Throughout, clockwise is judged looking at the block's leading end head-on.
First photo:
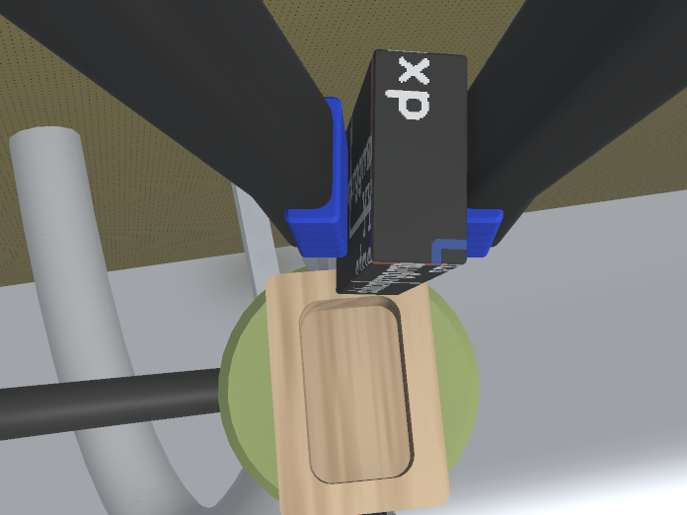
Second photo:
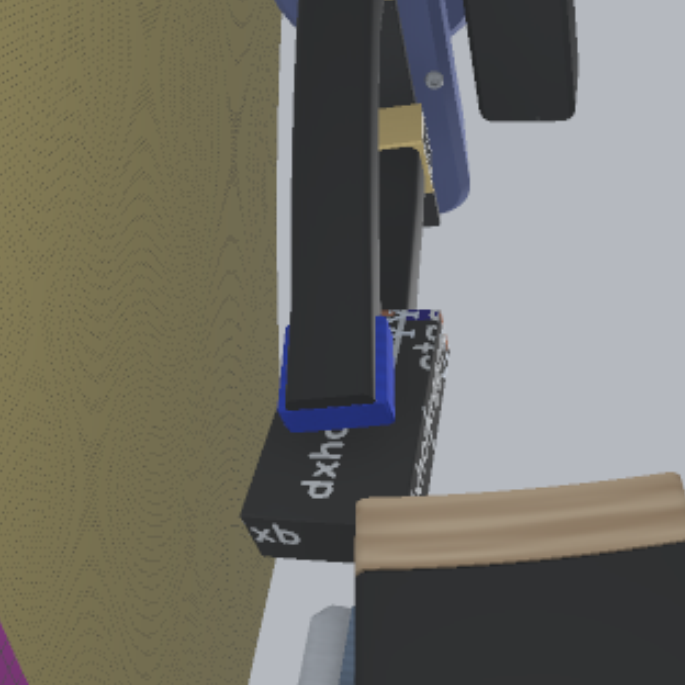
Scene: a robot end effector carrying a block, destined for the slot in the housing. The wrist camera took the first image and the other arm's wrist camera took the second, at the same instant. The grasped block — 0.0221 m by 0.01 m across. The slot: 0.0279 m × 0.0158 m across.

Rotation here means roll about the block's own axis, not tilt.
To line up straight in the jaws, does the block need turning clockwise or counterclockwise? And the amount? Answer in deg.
clockwise, 1 degree
